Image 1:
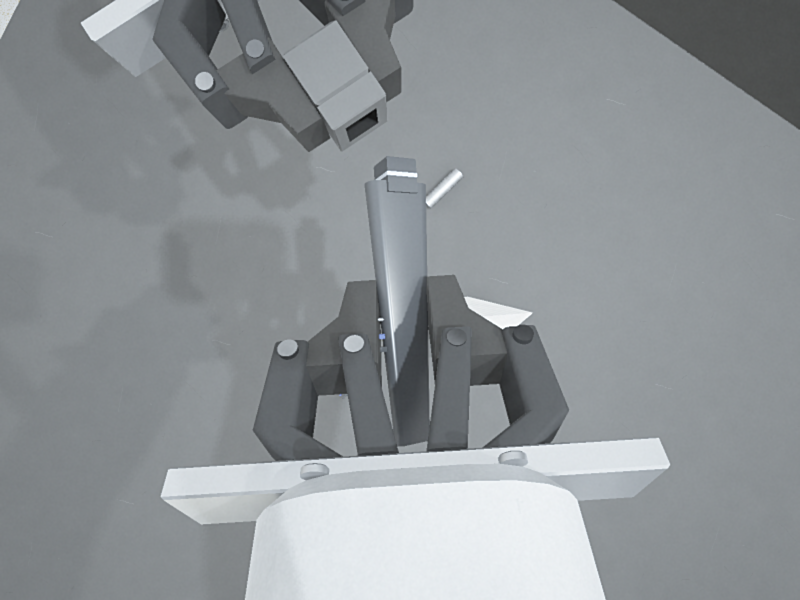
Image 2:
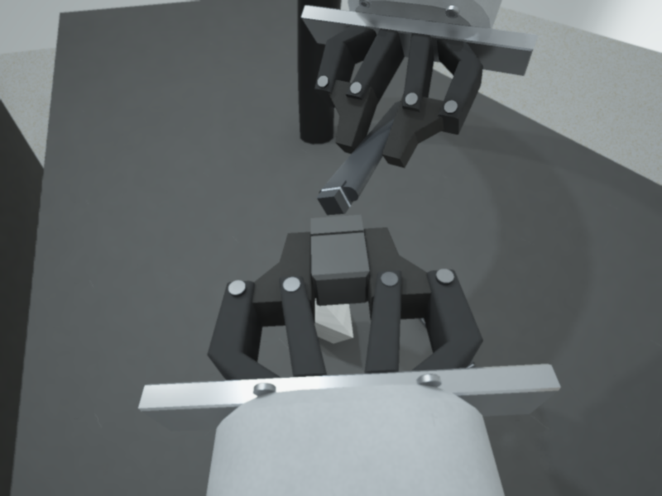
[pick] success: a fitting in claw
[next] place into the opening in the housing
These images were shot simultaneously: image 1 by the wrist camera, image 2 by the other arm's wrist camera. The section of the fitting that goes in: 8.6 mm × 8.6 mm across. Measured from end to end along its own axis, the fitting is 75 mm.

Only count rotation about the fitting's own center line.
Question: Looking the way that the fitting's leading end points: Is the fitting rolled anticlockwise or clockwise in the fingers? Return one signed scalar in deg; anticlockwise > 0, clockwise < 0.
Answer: -27

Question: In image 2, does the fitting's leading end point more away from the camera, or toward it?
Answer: toward
